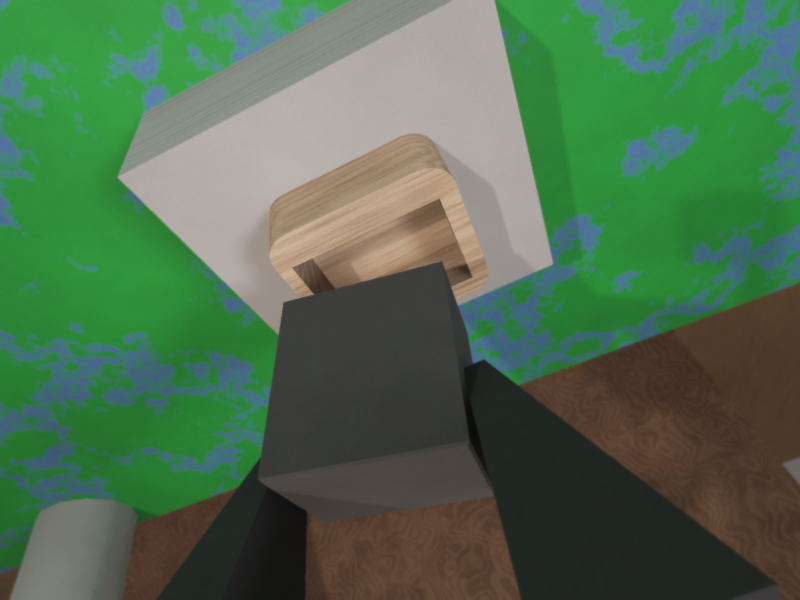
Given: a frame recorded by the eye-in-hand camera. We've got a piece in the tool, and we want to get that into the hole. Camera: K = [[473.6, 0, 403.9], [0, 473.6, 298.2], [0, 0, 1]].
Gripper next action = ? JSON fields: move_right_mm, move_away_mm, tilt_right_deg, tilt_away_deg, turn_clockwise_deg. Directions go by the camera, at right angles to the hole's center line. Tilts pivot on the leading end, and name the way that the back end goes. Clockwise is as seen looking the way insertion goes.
{"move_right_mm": 6.7, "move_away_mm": -0.4, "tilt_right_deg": 9, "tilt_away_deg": -3, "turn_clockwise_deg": -4}
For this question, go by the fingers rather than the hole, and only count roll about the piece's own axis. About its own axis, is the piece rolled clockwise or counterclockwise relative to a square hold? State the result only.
clockwise
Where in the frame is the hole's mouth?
(387, 272)
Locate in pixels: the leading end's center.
(380, 316)
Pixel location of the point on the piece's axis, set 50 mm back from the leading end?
(384, 452)
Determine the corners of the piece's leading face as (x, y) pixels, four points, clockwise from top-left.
(286, 301), (440, 261), (464, 329), (332, 360)
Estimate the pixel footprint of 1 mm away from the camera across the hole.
1.9
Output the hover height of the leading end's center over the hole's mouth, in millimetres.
21 mm
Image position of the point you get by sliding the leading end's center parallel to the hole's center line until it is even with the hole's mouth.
(371, 278)
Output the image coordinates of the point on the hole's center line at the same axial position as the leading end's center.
(398, 310)
